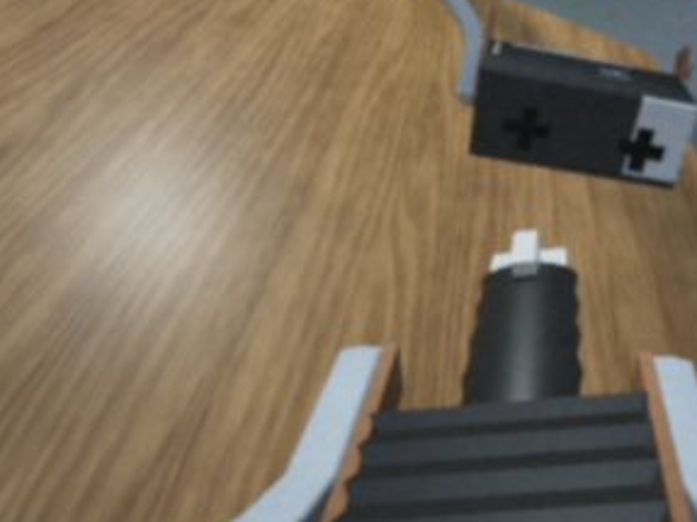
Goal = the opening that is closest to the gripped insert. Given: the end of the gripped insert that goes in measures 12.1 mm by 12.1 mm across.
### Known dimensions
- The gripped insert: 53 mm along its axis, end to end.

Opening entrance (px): (526, 130)
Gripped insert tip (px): (530, 260)
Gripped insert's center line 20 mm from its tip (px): (524, 345)
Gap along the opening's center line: 60 mm
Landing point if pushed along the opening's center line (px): (538, 127)
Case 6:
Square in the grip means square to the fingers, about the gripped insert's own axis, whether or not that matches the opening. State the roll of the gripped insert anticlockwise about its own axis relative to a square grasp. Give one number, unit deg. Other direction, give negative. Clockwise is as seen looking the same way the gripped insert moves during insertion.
+10.6
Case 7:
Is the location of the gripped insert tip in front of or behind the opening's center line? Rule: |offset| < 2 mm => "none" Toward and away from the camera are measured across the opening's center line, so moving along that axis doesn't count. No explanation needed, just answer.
none
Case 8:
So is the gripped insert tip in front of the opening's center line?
Yes
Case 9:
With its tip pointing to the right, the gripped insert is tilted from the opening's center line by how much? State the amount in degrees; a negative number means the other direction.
+0.7
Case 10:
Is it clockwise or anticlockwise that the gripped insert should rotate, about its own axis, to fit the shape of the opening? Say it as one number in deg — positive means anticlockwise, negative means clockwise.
-17.7
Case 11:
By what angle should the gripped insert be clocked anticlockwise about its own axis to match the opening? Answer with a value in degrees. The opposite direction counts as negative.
-17.7
